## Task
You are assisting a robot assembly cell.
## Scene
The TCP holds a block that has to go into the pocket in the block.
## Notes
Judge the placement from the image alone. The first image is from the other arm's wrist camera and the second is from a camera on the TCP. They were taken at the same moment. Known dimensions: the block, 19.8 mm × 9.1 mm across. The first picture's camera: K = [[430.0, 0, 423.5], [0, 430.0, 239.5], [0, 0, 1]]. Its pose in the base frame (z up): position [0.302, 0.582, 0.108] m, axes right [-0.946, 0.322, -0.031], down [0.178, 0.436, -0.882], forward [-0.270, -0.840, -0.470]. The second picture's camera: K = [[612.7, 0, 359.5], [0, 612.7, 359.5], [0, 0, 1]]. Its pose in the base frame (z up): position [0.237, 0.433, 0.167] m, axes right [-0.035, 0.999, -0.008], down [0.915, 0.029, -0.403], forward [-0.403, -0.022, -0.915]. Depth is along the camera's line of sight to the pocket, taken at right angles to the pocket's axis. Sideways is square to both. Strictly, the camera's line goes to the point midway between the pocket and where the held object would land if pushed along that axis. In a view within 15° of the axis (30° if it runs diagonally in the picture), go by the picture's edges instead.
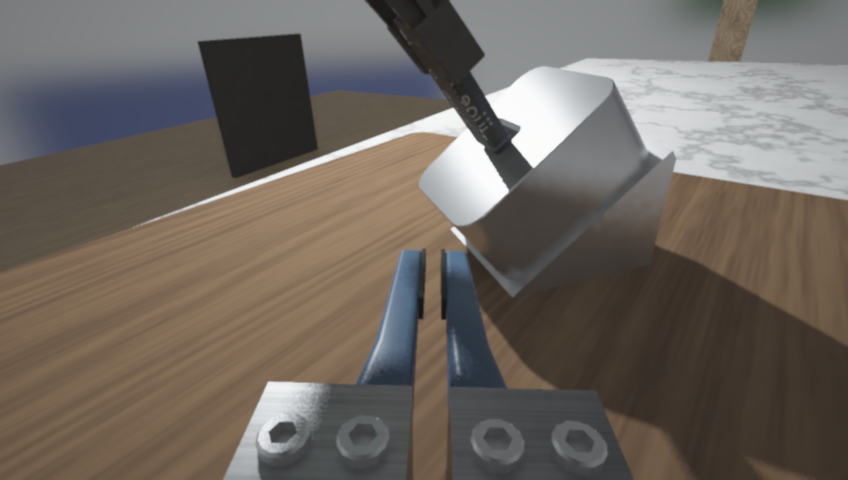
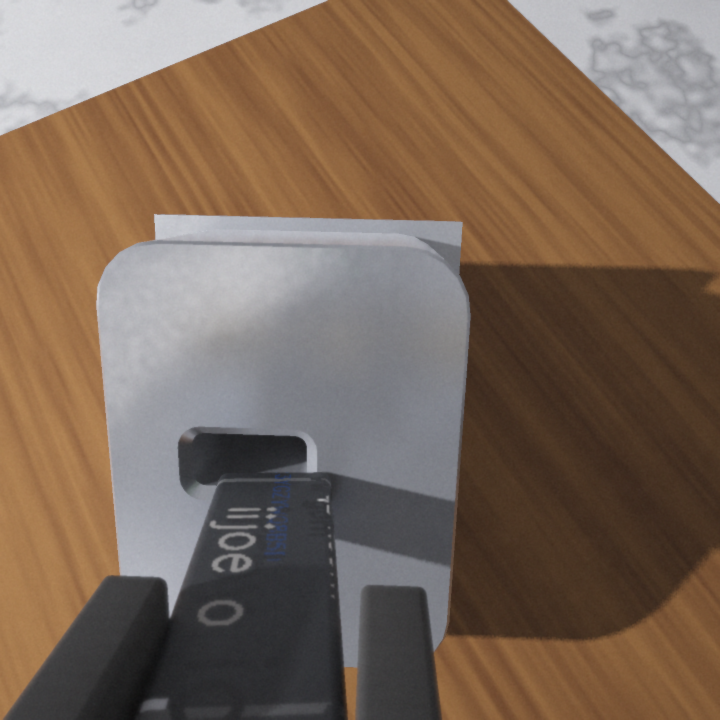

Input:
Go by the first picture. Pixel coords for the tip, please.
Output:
(493, 141)

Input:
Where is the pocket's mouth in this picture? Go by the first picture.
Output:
(498, 132)

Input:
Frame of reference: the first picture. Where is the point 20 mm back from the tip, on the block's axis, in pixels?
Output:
(471, 106)

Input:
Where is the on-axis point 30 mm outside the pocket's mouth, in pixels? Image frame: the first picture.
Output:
(460, 80)

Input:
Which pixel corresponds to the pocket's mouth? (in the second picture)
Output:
(247, 465)

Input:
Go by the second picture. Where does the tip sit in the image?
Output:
(275, 495)

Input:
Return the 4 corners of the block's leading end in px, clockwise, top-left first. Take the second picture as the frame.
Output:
(218, 472), (330, 471), (330, 518), (220, 520)

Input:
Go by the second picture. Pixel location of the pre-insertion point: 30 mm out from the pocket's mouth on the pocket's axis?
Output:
(201, 560)

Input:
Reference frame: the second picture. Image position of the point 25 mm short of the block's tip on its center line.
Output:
(265, 574)

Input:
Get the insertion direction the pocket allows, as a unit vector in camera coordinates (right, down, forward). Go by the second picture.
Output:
[0.03, -0.25, 0.97]

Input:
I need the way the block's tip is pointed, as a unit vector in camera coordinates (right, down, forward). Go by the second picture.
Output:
[-0.08, -0.23, 0.97]

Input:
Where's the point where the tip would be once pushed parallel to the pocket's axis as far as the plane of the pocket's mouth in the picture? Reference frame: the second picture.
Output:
(276, 492)

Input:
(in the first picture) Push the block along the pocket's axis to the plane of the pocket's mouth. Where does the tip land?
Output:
(495, 143)

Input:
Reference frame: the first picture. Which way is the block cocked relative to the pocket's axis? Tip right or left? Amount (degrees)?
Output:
3° left

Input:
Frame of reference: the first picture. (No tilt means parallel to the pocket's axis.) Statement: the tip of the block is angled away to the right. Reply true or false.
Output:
false

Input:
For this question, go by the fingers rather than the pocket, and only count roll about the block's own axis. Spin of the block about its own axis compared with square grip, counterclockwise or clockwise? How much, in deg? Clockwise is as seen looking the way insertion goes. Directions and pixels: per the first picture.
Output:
0°

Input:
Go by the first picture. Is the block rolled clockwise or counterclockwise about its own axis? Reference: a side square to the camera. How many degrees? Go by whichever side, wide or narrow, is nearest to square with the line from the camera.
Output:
14° counterclockwise

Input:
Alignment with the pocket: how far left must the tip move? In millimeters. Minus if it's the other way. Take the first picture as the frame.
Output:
-3.7

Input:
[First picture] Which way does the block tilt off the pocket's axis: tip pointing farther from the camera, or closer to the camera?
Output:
Farther

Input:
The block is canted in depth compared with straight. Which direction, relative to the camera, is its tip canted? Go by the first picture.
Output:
Away from the camera

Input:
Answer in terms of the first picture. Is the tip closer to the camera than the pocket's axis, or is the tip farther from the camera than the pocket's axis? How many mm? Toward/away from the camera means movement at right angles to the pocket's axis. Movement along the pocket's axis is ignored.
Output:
6.2 mm closer

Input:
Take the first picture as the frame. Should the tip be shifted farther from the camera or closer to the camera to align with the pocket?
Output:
Farther

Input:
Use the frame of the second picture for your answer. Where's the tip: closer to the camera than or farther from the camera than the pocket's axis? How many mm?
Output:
2.8 mm farther

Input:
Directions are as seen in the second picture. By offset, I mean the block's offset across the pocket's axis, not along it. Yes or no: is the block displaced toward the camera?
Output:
No

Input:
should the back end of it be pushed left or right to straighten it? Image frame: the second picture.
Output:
left

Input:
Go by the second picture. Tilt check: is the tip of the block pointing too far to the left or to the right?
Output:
left

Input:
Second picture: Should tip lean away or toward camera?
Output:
toward

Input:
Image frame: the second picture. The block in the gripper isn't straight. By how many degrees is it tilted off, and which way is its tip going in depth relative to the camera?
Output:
4°, tip away from the camera
